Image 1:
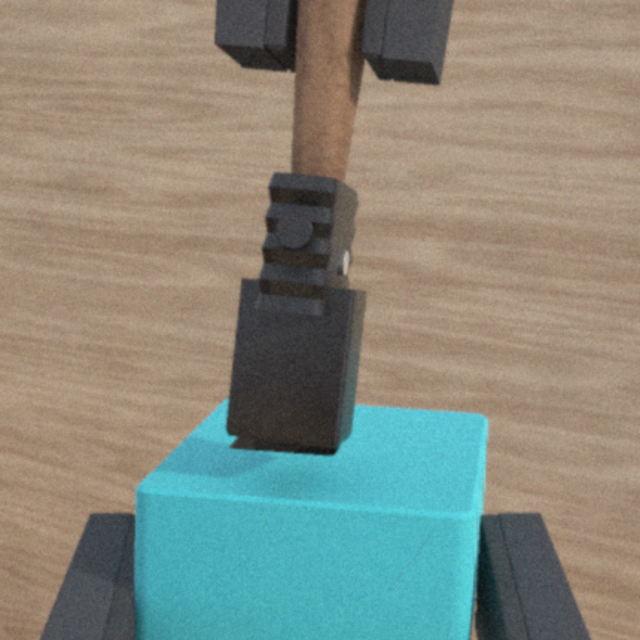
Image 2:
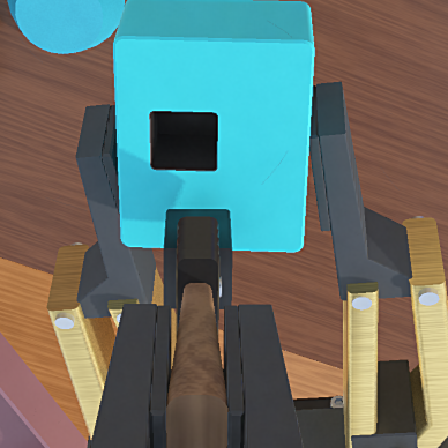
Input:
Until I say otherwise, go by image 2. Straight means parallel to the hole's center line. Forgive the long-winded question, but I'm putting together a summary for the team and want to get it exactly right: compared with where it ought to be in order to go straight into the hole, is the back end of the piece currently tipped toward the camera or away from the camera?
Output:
Toward
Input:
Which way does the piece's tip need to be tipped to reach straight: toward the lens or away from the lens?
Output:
Toward the lens, by 8°.
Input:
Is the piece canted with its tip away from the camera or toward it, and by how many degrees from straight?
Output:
Tip away from the camera, 8°
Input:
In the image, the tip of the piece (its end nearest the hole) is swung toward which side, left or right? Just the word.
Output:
left
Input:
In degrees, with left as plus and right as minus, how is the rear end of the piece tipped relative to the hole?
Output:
-2°
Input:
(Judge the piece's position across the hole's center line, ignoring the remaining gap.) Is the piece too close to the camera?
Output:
No.
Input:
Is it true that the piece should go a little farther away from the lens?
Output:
No
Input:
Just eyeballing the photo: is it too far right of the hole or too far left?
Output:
It's too far right.
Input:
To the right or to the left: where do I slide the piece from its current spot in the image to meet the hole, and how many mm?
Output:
To the left, 4.9 mm
